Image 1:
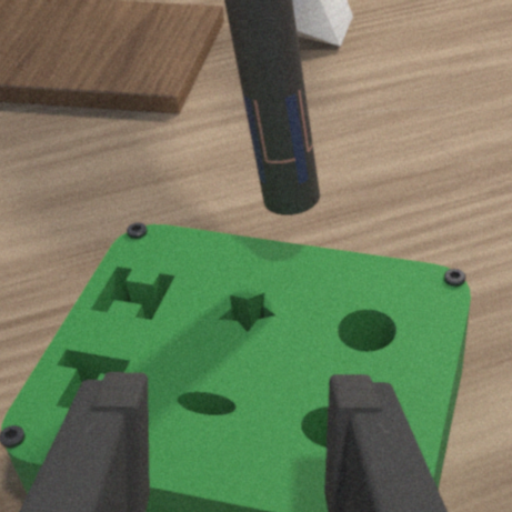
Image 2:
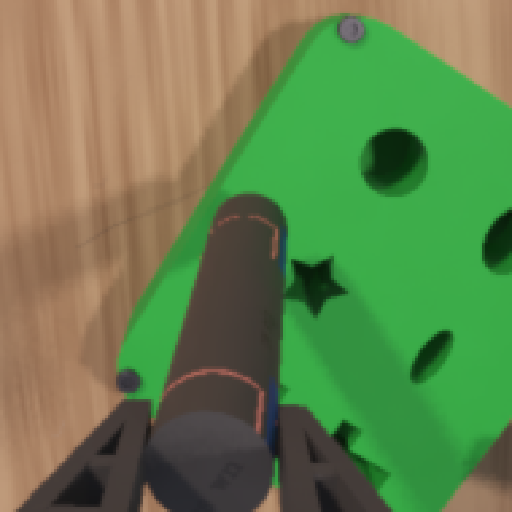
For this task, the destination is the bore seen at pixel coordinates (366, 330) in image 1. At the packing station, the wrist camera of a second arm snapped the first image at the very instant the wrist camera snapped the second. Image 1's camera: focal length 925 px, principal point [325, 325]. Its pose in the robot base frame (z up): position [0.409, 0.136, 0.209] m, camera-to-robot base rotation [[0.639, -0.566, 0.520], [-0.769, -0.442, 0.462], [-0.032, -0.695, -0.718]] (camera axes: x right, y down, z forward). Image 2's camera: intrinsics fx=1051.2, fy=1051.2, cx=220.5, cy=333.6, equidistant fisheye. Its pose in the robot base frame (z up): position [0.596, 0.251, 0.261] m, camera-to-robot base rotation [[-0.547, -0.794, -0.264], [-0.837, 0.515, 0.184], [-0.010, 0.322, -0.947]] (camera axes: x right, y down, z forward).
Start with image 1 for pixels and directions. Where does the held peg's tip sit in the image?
[291, 198]

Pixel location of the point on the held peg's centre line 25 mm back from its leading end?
[278, 117]

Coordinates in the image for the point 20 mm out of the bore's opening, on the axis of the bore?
[367, 275]

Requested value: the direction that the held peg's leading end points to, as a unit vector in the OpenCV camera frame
[0.11, 0.72, 0.68]

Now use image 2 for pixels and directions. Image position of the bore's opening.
[394, 162]

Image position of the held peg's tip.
[249, 229]

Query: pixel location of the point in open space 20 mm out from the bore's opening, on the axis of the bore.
[409, 178]

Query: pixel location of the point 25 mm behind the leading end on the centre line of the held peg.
[242, 269]

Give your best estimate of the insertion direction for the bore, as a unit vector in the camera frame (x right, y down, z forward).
[0.01, -0.32, 0.95]

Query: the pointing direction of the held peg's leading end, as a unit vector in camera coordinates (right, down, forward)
[0.07, -0.38, 0.92]

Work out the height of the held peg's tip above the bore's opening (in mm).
23

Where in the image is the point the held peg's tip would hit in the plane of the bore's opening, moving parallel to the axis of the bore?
[248, 206]

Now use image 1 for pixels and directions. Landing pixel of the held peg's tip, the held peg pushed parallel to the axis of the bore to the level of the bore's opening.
[296, 260]

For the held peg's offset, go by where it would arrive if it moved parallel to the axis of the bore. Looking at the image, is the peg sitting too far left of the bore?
Yes

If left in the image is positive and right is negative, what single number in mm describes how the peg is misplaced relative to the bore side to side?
+19 mm

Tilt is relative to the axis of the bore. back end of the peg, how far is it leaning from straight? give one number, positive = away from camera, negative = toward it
+2.6°

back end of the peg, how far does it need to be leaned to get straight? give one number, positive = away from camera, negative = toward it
-2.6°

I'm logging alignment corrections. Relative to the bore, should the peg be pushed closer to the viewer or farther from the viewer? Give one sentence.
It should be pushed closer to the viewer.

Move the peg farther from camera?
No

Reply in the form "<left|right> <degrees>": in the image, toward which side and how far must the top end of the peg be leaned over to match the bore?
right 4.6
